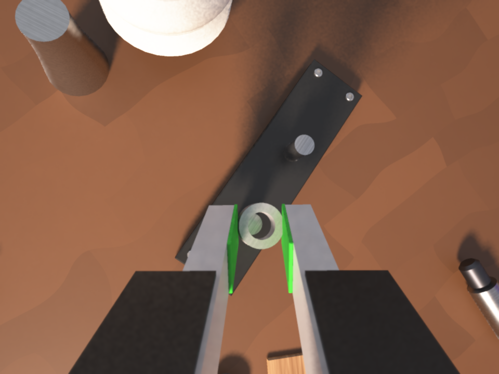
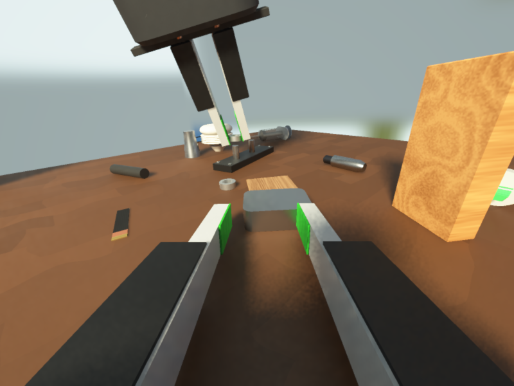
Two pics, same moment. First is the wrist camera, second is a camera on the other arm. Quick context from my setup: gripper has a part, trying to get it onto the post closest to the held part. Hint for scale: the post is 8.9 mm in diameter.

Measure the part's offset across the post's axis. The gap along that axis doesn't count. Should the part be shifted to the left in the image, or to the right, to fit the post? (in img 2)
It should be shifted to the left.
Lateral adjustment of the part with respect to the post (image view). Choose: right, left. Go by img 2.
Left
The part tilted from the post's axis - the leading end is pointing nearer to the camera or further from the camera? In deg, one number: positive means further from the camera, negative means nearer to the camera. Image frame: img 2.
+1
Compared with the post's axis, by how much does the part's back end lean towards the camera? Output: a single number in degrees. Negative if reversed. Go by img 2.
+1
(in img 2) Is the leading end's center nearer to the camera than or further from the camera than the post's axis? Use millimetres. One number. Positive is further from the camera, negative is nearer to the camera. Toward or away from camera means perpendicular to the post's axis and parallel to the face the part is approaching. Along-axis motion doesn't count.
-0.5
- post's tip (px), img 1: (251, 223)
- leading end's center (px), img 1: (258, 225)
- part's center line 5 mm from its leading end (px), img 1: (260, 225)
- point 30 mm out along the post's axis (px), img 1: (268, 225)
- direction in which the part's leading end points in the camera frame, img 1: [-0.17, 0.07, 0.98]
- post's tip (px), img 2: (235, 145)
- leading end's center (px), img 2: (235, 140)
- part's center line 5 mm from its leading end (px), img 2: (235, 136)
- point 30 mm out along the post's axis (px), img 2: (233, 122)
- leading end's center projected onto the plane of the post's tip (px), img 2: (236, 145)
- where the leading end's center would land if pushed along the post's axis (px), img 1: (254, 224)
